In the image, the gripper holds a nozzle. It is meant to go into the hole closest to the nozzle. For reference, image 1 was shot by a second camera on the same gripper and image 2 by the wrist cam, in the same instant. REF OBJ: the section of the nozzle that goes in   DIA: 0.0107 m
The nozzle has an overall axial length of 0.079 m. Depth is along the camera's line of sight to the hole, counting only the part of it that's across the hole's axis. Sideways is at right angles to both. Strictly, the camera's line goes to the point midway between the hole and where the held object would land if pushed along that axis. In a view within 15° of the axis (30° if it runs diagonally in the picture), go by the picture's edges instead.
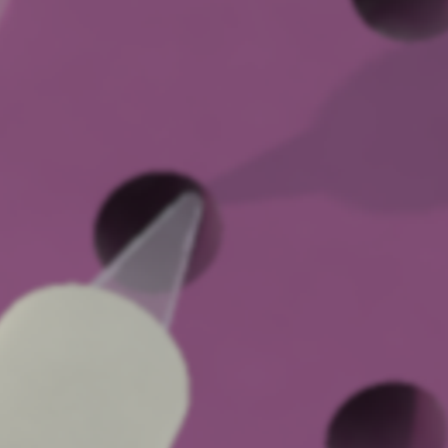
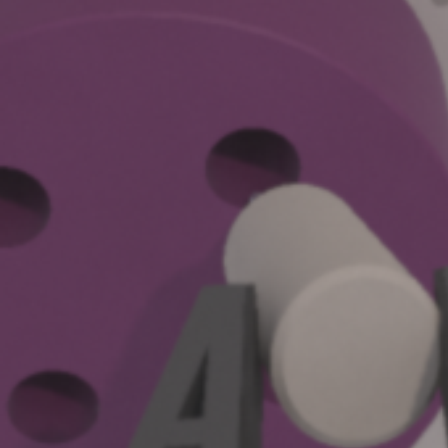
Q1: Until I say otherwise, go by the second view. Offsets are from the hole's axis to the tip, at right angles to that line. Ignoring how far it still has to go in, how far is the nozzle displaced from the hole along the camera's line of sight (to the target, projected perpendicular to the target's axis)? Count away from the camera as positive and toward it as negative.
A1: +5 mm
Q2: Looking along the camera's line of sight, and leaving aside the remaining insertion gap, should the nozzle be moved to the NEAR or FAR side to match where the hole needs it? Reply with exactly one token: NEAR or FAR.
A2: NEAR
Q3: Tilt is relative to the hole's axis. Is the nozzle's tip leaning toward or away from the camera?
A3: It's leaning away from the camera.
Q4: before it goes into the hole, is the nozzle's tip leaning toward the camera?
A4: no
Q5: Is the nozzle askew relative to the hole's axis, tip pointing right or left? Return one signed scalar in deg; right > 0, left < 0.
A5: -7
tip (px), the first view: [191, 202]
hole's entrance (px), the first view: [157, 233]
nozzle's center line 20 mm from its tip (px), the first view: [138, 290]
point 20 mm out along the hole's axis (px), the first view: [190, 302]
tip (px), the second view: [258, 199]
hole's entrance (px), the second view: [253, 168]
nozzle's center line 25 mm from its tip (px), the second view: [282, 237]
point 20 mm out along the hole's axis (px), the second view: [250, 255]
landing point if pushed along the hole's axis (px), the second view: [258, 196]
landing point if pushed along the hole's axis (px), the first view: [190, 200]
